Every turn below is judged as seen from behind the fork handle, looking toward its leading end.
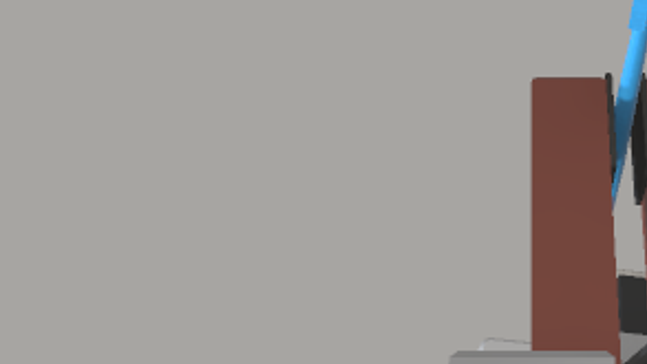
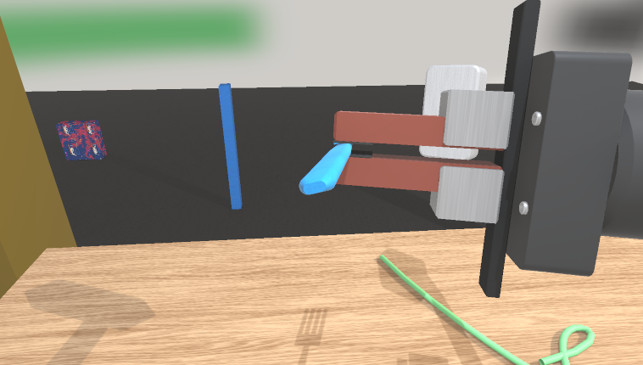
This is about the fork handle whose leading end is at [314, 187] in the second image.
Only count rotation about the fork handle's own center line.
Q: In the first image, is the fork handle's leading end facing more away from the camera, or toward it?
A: Away
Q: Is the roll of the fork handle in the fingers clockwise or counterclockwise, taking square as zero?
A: Clockwise
